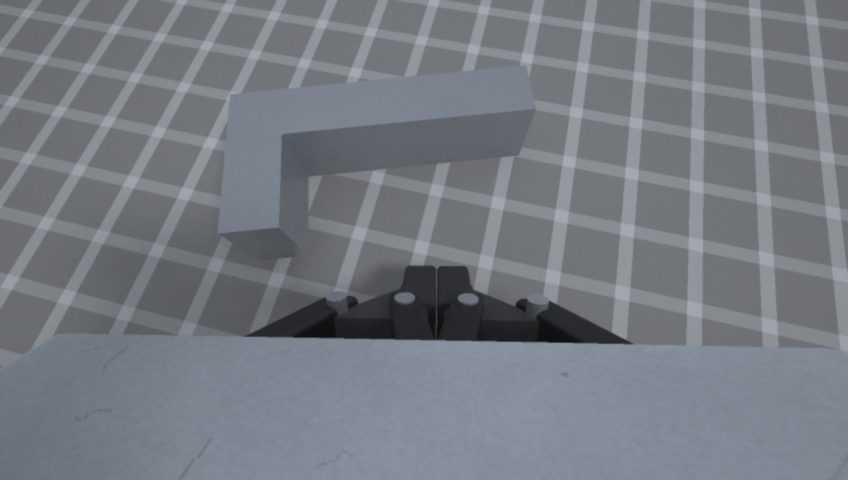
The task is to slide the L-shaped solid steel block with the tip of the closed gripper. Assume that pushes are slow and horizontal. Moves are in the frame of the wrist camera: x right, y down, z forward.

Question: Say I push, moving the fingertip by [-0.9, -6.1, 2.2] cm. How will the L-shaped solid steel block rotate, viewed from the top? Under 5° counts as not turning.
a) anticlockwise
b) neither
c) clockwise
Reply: a
